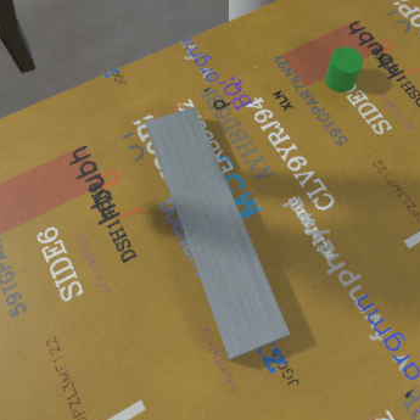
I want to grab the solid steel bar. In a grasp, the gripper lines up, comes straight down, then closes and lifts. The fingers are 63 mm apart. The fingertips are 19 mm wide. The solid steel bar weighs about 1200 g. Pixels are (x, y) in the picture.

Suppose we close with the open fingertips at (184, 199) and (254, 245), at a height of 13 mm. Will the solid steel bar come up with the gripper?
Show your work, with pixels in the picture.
Way in: a finger hits the solid steel bar at (252, 245).
Answer: No.
